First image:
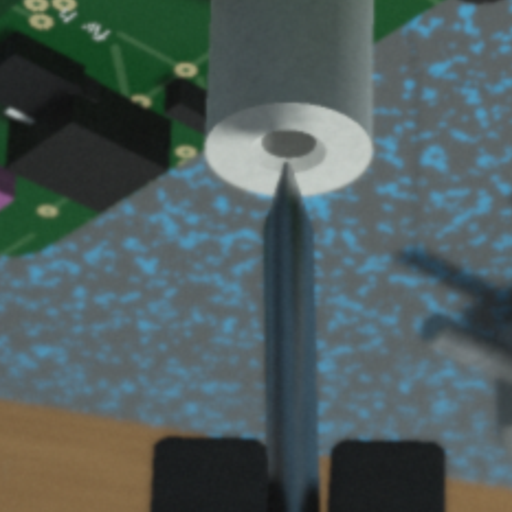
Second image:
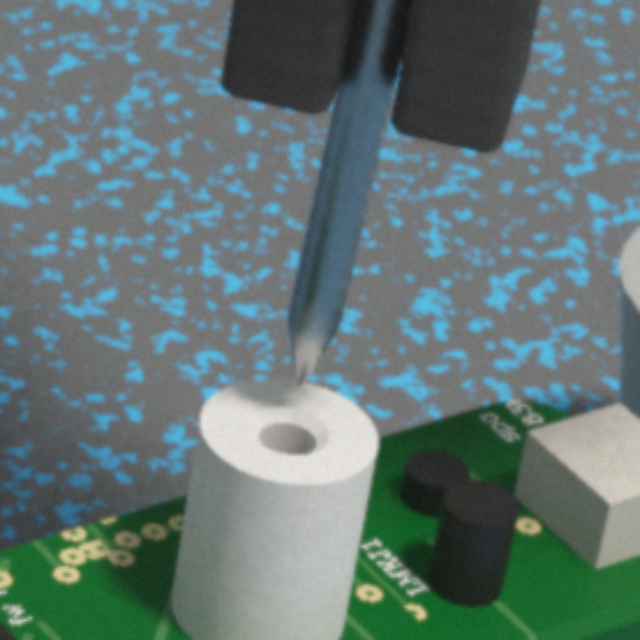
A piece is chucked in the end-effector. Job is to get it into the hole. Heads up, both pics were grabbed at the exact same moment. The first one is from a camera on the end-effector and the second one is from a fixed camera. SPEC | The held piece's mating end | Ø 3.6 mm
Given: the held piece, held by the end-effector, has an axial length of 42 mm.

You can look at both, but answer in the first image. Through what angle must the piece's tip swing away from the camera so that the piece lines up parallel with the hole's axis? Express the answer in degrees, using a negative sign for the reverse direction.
0

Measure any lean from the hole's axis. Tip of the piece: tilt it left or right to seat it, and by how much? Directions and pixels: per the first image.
Right by 2°

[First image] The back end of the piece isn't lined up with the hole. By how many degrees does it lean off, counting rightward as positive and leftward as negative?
+2°

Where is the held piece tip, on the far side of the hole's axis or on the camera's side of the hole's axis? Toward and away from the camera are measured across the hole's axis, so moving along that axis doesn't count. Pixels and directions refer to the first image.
Camera's side
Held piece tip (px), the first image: [286, 164]
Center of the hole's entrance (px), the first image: [288, 151]
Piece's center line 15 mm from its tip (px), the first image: [290, 358]
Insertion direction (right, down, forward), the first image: [0.03, -0.95, 0.31]
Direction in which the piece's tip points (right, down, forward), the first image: [-0.01, -0.95, 0.31]
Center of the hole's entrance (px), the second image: [289, 431]
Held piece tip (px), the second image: [299, 384]
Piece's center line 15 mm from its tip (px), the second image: [341, 198]
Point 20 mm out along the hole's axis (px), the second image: [333, 178]
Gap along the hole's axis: 2 mm
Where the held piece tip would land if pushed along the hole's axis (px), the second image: [294, 413]
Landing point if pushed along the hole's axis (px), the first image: [287, 134]

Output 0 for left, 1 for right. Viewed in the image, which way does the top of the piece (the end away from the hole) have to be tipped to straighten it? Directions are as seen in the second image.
0

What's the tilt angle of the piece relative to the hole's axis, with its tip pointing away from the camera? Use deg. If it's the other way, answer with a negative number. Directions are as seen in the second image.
0
